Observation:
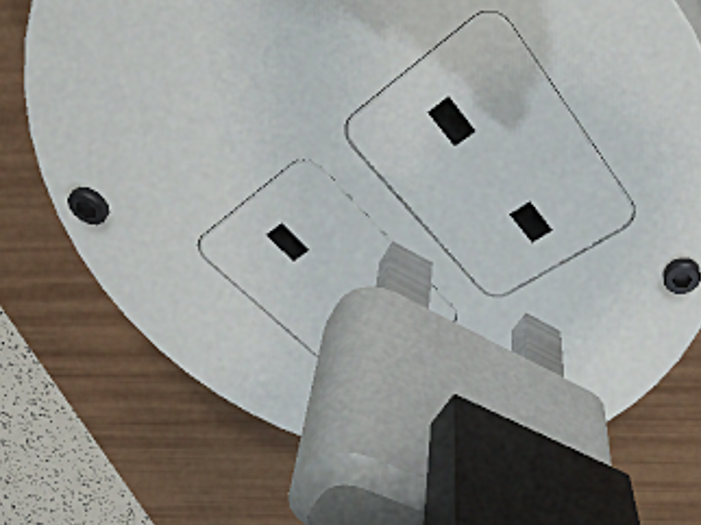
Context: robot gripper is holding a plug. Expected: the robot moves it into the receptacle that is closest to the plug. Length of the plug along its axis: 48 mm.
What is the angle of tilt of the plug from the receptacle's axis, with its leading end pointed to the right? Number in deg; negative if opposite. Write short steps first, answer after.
Leading end at (473, 296)
20 mm back along its center line: (471, 387)
If it were straight, that would be at (454, 391)
The difference has a component of 15.7 px to the right
At about 7.66 px/mm, that's 15.7 / 7.66 = 2.0 mm
Its rear end leans asin(2.0 / 20) = 6° that way, so its leading end points to the left
Final answer: -6
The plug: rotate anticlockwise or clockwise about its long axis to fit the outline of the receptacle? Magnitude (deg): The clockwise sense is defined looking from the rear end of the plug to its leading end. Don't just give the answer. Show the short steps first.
Across its leading end, its midline runs from (386, 249) to (552, 337)
Matched to the receptacle, that would run from (407, 226) to (530, 356)
So it's rolled about 20° anticlockwise
Final answer: Clockwise, 20°
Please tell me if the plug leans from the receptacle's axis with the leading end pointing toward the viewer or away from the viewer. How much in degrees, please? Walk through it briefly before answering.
Leading end at (473, 296)
20 mm back along its center line: (471, 387)
If it were straight, that would be at (454, 391)
The difference has a component of 6.6 px toward the viewer
At about 5.49 px/mm, that's 6.6 / 5.49 = 1.2 mm
Its rear end leans asin(1.2 / 20) = 3° that way, so its leading end points away from the viewer
Final answer: Away, 3°
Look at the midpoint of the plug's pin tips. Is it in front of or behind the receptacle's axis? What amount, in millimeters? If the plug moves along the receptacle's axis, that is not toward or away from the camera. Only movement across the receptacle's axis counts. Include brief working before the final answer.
Leading end at (473, 296), receptacle at (493, 174)
Gap along the axis ≈ 33.6 mm
Pushed straight in, it lands at (498, 172)
Its miss has a component of 2.9 px toward the viewer
Scale that way ≈ 5.42 px/mm
Offset = 2.9 / 5.42 = 0.5 mm
Final answer: In front, 0.5 mm
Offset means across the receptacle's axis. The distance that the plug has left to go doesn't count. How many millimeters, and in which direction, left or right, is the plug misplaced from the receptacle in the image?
0.9 mm, right
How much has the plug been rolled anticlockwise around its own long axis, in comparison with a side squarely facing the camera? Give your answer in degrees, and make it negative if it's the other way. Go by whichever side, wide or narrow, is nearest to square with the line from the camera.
-30
